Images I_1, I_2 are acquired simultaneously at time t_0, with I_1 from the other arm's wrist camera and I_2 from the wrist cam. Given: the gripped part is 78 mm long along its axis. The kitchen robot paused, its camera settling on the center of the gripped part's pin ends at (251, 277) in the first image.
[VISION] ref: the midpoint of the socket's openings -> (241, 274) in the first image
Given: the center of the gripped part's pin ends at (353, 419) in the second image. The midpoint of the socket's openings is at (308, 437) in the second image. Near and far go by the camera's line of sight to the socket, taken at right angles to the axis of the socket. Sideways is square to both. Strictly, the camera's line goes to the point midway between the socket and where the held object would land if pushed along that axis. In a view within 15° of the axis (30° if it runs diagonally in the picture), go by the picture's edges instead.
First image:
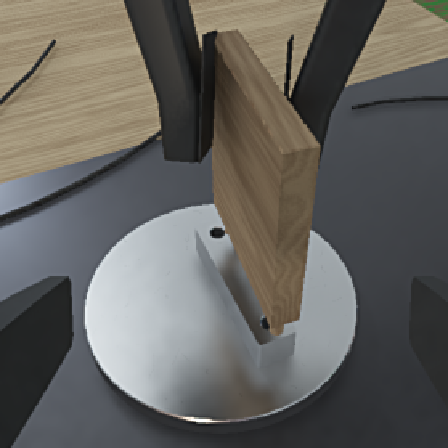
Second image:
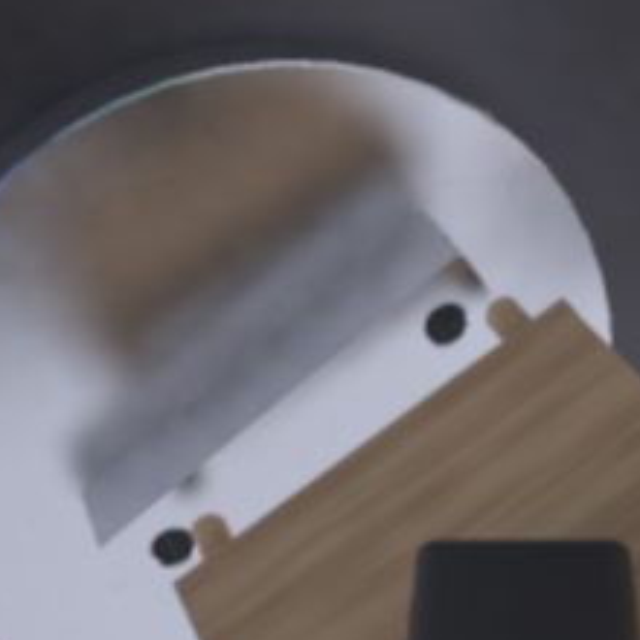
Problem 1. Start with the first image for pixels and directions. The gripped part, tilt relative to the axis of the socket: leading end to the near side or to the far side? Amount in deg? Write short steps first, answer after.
Leading end at (251, 277)
50 mm back along its center line: (255, 165)
If it were straight, that would be at (255, 162)
The difference has a component of 3.1 px to the near side
At about 2.2 px/mm, that's 3.1 / 2.2 = 1.4 mm
Its tail end leans asin(1.4 / 50) = 2° that way, so its leading end points to the far side
Final answer: far side, 2°
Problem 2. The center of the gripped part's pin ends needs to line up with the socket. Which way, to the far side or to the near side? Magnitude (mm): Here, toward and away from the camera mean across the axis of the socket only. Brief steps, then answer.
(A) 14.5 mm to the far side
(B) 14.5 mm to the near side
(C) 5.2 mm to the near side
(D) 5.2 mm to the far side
The first image: leading end at (251, 277), socket at (241, 274)
The second image: leading end at (353, 419), socket at (308, 437)
Let g be the gap along the axis, d the offset away from the first image's camera, and s the offset to the right in the first image
s ≈ 3.6 mm
In the first image it looks -1.1 mm out along the axis: 0.65 g + 0.76 d - 0.01 s = -1.1
In the second image it looks 5.9 mm across the axis (right is positive): -0.97 d + 0.23 s = 5.9
Solving: g = 4.5 mm, d = -5.2 mm
Final answer: D
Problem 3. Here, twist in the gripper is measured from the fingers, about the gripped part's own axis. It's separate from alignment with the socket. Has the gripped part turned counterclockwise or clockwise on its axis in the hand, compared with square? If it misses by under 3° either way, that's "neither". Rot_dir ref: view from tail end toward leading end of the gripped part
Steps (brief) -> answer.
Across its leading end, its midline runs from (245, 279) to (258, 275)
Square in the fingers, that would run from (245, 276) to (258, 278)
So it's rolled about 27° counterclockwise
Final answer: counterclockwise
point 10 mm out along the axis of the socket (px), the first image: (241, 254)
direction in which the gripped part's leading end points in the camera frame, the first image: [-0.01, 0.73, 0.68]
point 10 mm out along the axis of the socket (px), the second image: (332, 479)
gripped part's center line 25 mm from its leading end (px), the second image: (428, 529)
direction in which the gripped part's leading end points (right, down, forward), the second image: [-0.41, -0.61, 0.68]
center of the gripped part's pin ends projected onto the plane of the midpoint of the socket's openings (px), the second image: (342, 401)
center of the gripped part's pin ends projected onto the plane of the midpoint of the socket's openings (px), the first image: (251, 286)
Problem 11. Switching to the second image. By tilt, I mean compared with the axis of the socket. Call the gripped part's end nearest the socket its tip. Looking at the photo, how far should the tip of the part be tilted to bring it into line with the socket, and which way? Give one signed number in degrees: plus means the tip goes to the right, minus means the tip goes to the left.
2°
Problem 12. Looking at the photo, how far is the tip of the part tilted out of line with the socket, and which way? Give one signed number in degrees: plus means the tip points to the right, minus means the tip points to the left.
-2°
